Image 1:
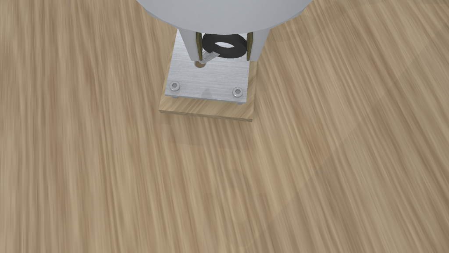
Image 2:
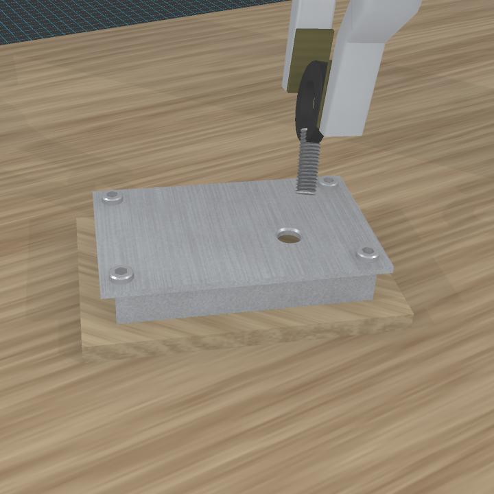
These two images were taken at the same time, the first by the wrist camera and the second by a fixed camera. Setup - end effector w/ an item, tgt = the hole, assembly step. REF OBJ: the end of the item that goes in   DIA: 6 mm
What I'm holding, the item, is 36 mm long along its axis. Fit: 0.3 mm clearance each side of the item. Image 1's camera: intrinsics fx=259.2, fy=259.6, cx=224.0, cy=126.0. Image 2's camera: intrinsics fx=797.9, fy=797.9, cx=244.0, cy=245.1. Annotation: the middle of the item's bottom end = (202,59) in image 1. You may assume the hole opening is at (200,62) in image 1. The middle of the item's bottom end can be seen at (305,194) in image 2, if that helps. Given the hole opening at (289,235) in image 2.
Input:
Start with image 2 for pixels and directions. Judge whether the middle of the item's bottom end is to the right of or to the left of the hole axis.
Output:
right

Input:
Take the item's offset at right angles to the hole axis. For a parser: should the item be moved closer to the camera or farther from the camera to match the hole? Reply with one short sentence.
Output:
It should be moved closer to the camera.

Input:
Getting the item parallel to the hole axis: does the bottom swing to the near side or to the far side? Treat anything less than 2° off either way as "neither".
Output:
far side
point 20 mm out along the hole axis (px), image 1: (196,42)
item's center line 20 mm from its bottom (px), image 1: (219,48)
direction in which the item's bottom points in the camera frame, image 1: [-0.52, 0.06, 0.85]
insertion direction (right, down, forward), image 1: [0.00, 0.32, 0.95]
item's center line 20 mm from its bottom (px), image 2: (312,120)
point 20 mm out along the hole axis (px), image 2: (294,171)
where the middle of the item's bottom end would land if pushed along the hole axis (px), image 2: (302,228)
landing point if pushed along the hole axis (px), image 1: (203,69)
